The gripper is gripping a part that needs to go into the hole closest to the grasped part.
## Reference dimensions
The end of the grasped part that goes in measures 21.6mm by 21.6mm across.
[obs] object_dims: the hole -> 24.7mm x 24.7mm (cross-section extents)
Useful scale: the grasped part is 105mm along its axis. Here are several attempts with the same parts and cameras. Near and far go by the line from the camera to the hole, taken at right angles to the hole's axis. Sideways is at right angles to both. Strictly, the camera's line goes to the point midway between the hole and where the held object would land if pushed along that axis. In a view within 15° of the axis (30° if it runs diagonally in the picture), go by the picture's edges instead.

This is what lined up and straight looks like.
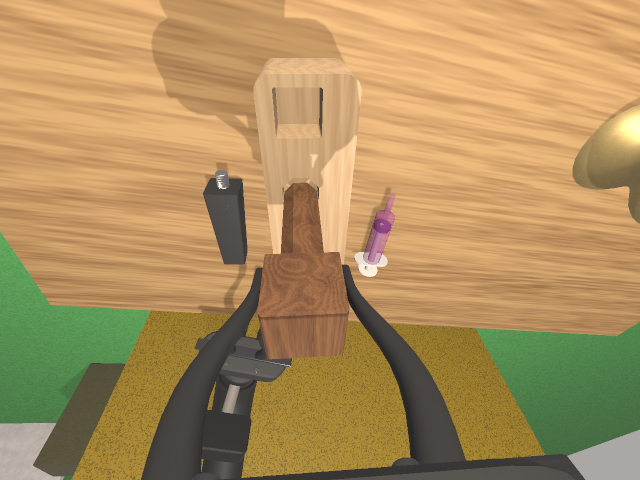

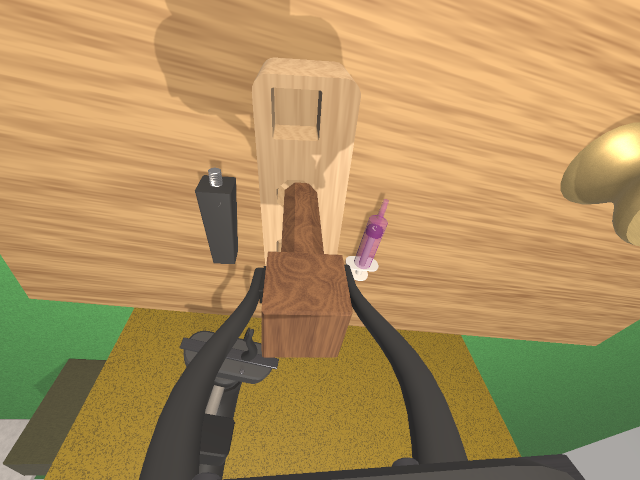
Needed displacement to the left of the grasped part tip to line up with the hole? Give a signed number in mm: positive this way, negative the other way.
4

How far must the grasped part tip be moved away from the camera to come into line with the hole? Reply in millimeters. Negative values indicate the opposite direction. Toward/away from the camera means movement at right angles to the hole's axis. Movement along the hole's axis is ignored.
0

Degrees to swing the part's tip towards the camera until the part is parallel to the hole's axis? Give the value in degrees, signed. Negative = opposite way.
0

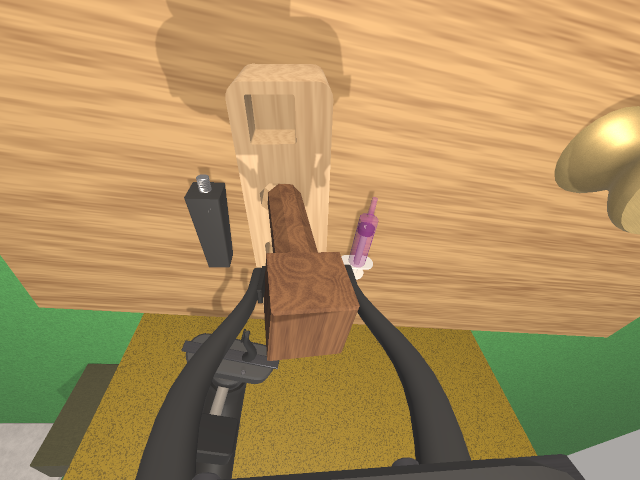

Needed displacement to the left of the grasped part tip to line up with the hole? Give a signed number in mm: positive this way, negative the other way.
4

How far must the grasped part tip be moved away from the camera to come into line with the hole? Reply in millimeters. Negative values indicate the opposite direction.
3

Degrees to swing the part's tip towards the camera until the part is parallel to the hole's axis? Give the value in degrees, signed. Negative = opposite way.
1

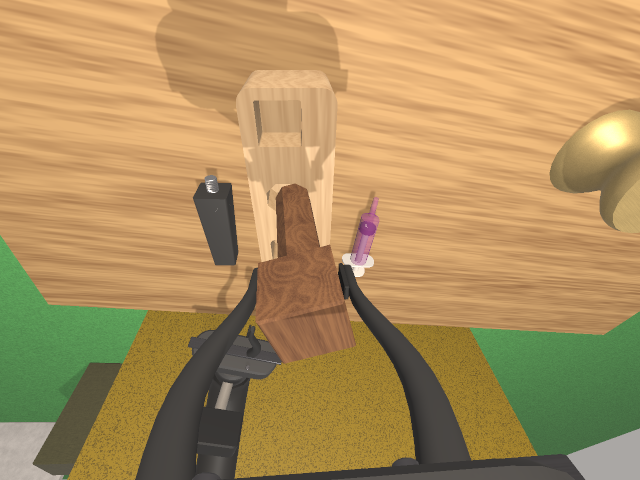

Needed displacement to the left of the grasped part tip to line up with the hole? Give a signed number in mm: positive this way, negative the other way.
6

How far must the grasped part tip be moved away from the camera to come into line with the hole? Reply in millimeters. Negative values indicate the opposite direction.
7

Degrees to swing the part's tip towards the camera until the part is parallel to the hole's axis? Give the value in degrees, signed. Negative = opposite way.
1

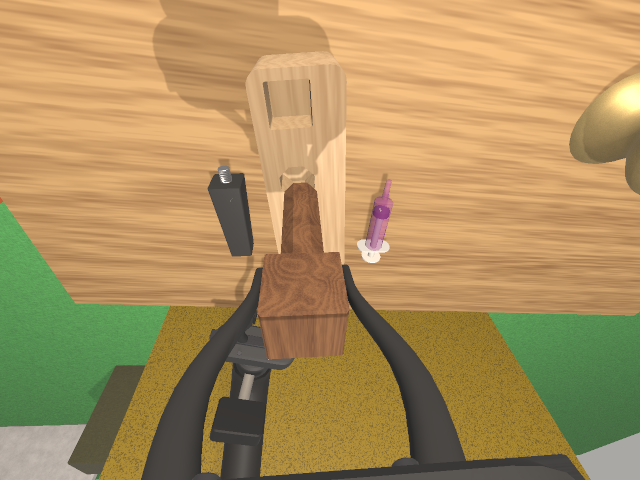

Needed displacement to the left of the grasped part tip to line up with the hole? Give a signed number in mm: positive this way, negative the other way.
2

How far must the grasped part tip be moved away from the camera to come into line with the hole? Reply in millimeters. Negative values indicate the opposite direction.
-1

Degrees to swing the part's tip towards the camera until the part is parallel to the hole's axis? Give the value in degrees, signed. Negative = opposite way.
0

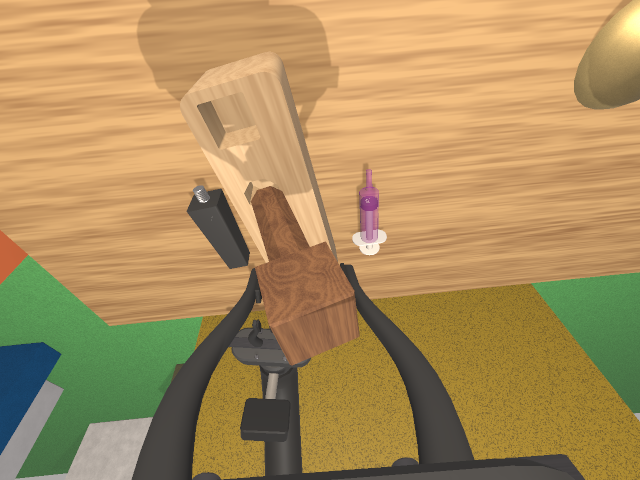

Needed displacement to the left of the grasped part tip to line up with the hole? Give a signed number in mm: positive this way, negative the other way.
4

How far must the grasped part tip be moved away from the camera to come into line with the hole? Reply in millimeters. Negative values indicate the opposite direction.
4

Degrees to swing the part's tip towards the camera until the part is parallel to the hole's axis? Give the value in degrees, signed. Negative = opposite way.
7

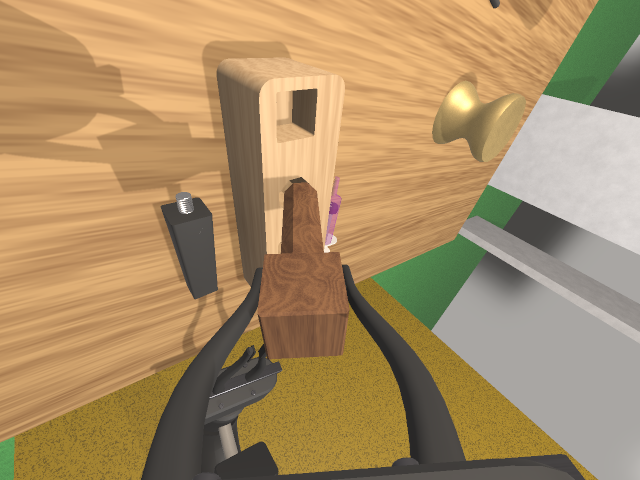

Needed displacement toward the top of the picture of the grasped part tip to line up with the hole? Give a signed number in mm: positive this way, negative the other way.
-2

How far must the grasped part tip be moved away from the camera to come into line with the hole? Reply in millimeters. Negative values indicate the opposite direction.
1

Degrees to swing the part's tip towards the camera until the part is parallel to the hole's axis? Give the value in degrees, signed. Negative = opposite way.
25

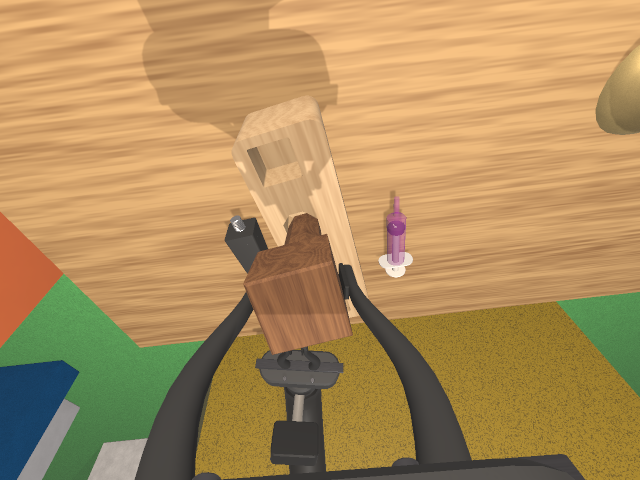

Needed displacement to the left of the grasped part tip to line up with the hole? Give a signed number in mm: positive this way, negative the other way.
3

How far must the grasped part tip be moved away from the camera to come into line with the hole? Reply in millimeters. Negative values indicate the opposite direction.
3

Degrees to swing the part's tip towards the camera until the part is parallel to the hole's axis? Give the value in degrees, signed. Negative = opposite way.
21
